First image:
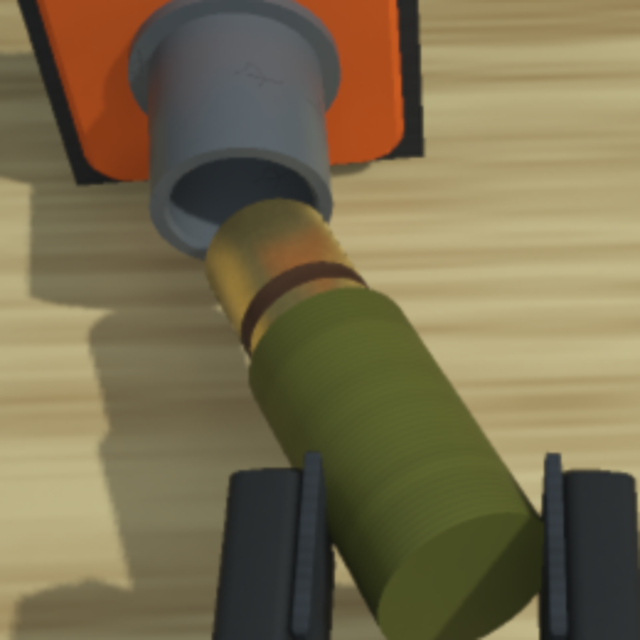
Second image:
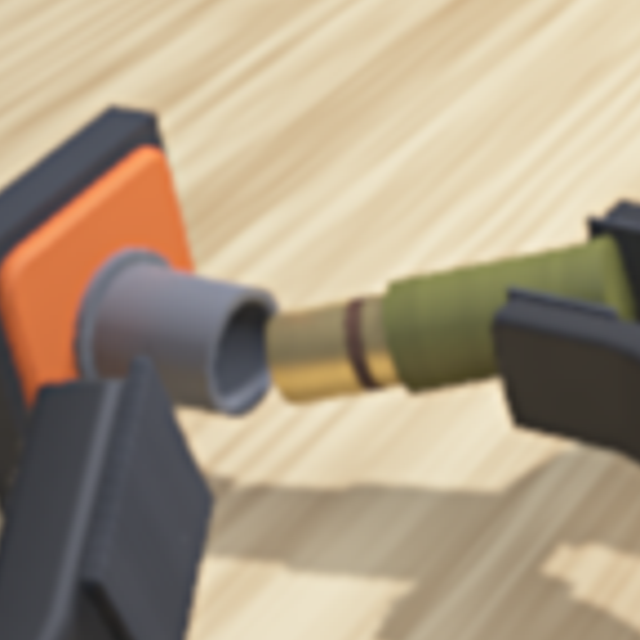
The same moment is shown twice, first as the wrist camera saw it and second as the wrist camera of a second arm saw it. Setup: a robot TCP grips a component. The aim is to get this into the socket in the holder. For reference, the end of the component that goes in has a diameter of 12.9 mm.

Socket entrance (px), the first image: (242, 209)
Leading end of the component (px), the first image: (265, 251)
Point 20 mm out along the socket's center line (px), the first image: (250, 377)
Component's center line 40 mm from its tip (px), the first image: (435, 530)
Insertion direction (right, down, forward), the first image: [-0.12, -0.85, 0.52]
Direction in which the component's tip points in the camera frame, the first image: [-0.44, -0.65, 0.62]
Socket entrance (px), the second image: (247, 353)
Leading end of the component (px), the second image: (285, 360)
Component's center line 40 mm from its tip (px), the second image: (572, 305)
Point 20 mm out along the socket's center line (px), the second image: (380, 380)
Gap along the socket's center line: 4 mm
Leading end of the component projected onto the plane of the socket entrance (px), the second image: (257, 354)
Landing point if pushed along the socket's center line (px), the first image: (264, 217)
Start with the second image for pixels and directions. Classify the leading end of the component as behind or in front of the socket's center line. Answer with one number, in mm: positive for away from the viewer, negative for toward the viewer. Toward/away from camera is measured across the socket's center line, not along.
2
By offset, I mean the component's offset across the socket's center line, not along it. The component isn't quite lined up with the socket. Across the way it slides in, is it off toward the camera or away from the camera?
away
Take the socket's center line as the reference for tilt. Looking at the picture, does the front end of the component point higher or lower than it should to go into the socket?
lower
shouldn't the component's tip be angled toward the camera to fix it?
no
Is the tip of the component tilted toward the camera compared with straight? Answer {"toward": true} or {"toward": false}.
{"toward": true}
